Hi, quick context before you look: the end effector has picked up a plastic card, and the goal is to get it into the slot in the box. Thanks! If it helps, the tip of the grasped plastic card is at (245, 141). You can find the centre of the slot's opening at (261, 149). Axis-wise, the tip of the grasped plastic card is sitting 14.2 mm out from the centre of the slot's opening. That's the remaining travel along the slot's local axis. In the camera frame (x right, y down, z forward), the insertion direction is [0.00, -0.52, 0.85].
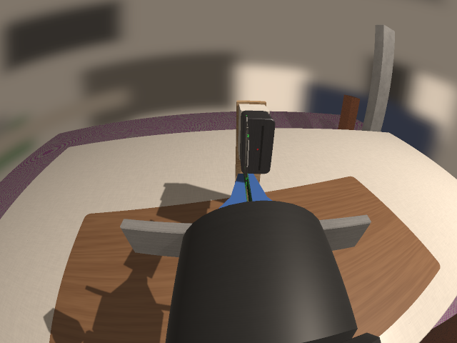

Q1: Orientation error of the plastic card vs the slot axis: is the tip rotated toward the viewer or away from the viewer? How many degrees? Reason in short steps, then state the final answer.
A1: Tip at (245, 141)
50 mm back along its center line: (246, 160)
If it were straight, that would be at (250, 166)
The difference has a component of 6.6 px toward the viewer
At about 1.12 px/mm, that's 6.6 / 1.12 = 5.9 mm
Its back end leans asin(5.9 / 50) = 7° that way, so its tip points away from the viewer
Final answer: 7° away
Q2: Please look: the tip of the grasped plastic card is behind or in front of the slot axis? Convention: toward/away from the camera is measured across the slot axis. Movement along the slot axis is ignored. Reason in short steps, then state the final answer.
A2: Tip at (245, 141), slot at (261, 149)
Gap along the axis ≈ 14.2 mm
Pushed straight in, it lands at (244, 136)
Its miss has a component of 16.7 px toward the viewer
Scale that way ≈ 0.83 px/mm
Offset = 16.7 / 0.83 = 20.1 mm
Final answer: In front
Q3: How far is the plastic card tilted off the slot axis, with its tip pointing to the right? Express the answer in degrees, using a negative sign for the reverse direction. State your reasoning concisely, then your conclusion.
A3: Tip at (245, 141)
50 mm back along its center line: (246, 160)
If it were straight, that would be at (250, 166)
The difference has a component of 2.9 px to the left
At about 1.29 px/mm, that's 2.9 / 1.29 = 2.2 mm
Its back end leans asin(2.2 / 50) = 3° that way, so its tip points to the right
Final answer: 3
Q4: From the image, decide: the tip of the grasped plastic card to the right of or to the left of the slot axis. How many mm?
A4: 13.5 mm left
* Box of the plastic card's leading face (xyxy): [244, 116, 247, 164]
